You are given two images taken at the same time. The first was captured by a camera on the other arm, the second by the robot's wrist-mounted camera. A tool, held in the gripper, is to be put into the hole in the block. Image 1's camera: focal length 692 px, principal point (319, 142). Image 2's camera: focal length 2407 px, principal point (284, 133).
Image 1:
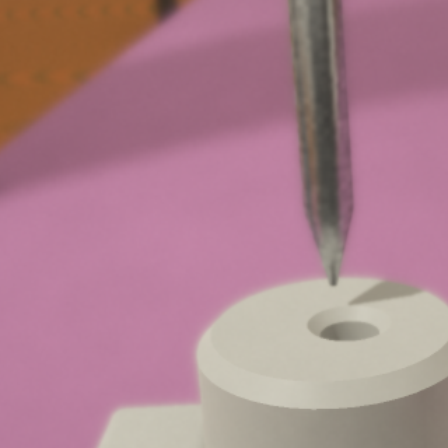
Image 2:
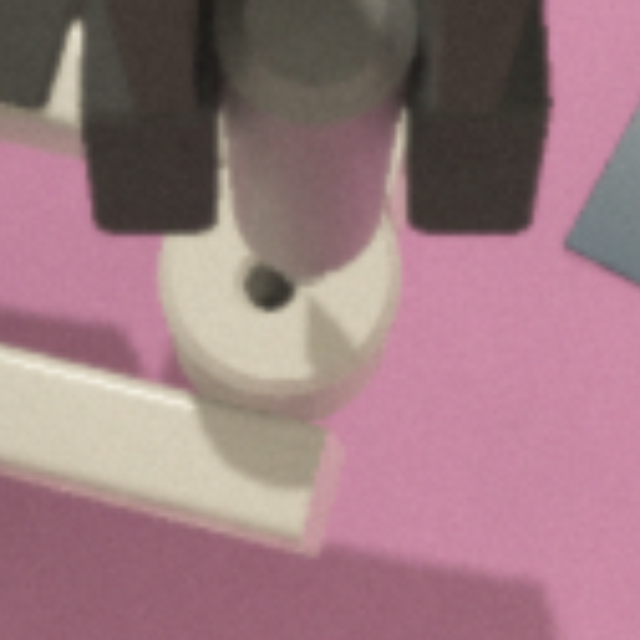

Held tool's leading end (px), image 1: (333, 284)
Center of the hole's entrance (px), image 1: (349, 322)
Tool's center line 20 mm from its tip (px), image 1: (319, 75)
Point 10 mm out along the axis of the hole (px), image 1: (342, 216)
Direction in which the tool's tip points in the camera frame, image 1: [0.06, 0.98, 0.16]
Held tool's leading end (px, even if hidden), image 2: (304, 275)
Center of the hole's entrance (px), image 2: (270, 283)
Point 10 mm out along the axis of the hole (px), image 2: (270, 265)
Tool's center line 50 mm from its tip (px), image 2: (309, 166)
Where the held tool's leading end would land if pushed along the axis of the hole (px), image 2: (303, 280)
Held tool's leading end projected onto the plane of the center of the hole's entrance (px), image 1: (335, 309)
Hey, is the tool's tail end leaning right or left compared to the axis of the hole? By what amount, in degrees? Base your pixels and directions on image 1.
0°
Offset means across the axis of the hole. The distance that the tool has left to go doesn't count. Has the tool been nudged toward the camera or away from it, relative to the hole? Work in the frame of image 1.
Away from it
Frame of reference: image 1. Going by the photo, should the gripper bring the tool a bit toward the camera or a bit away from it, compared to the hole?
A bit toward the camera, 3.2 mm.
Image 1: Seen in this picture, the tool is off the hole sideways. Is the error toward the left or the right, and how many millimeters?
Toward the left, 1.2 mm
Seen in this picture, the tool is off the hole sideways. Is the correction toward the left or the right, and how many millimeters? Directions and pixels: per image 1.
Toward the right, 1.2 mm
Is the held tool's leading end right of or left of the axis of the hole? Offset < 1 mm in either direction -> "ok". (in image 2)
Right
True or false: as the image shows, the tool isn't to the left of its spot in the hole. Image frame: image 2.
True
